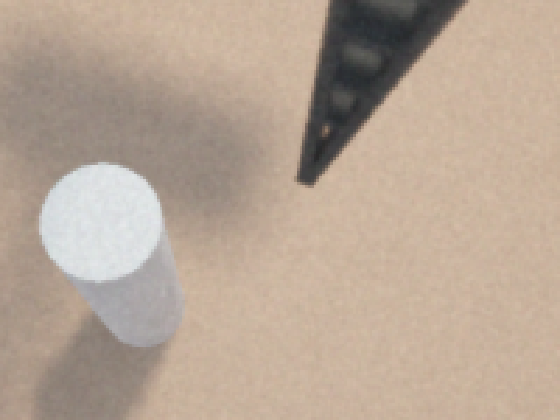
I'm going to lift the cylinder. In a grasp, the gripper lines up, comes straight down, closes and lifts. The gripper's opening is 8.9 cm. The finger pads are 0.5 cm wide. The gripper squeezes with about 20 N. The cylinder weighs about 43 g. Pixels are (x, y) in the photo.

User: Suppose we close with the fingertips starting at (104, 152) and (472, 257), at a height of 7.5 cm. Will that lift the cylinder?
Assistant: No
